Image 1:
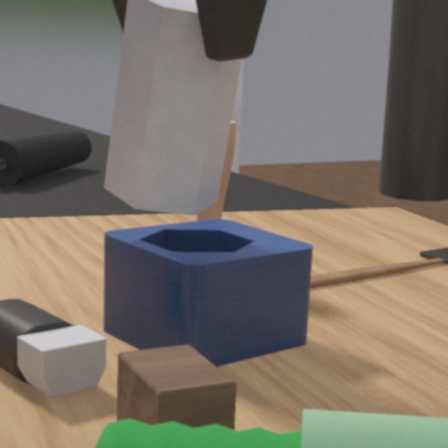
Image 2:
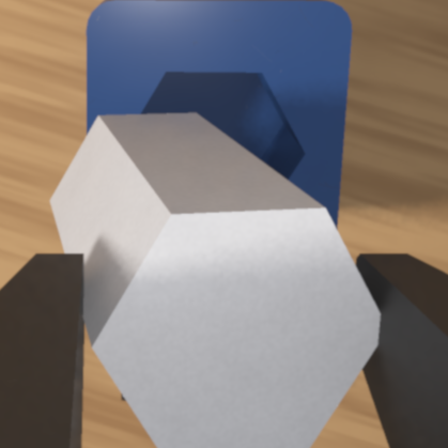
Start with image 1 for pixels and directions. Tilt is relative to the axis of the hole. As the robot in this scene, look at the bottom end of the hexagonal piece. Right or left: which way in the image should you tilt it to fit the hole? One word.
right
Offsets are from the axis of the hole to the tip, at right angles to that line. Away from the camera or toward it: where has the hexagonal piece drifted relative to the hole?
Away from it
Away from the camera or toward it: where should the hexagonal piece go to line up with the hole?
Toward it
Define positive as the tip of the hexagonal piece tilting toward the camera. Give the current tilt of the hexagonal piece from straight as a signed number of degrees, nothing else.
-9
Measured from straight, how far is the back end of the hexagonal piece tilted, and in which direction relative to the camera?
9°, toward the camera
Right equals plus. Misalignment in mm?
-13 mm
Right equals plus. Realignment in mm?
13 mm
